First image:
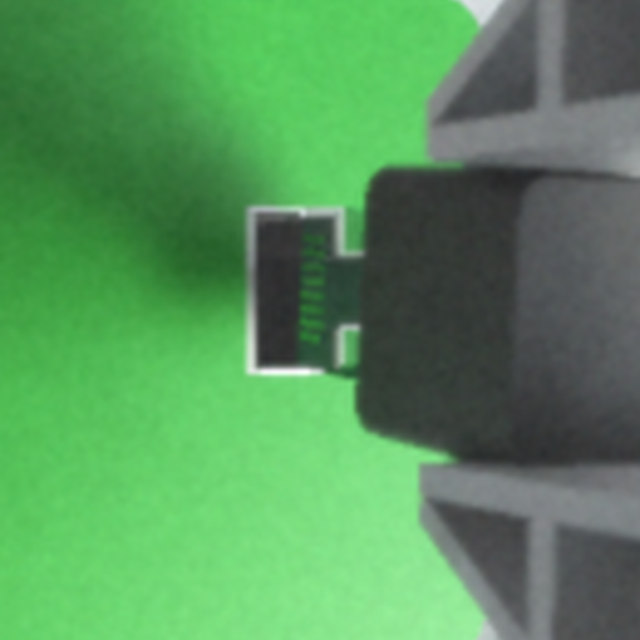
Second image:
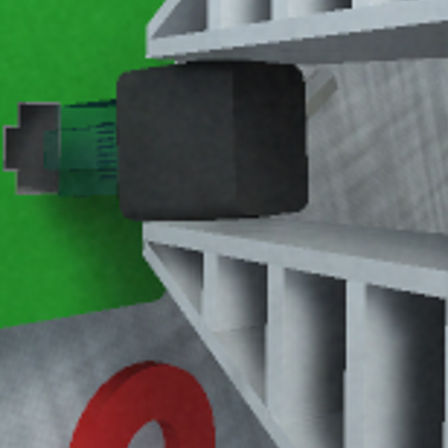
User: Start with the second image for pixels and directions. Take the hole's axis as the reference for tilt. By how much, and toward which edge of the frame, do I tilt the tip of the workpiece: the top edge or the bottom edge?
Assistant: 4° toward the top edge
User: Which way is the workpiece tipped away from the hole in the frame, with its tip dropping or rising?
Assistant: dropping
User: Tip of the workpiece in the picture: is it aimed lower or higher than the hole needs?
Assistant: lower
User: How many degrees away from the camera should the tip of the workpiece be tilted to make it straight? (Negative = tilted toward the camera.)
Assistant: -2°
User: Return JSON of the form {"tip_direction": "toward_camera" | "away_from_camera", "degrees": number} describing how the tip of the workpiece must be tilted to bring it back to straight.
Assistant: {"tip_direction": "toward_camera", "degrees": 2}
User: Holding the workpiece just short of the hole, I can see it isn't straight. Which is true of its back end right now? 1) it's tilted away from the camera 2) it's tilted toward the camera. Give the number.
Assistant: 2
